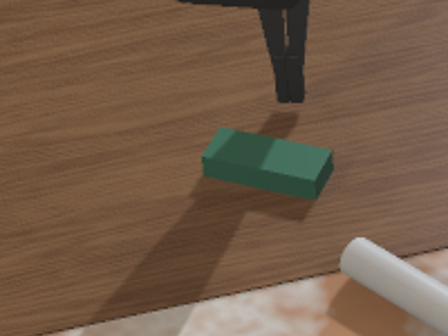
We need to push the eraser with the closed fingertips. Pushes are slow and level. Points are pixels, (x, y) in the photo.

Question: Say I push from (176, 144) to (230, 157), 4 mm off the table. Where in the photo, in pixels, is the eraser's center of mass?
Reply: (267, 163)

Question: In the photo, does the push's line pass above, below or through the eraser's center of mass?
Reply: Through it

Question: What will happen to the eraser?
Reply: It slides along with almost no turn.
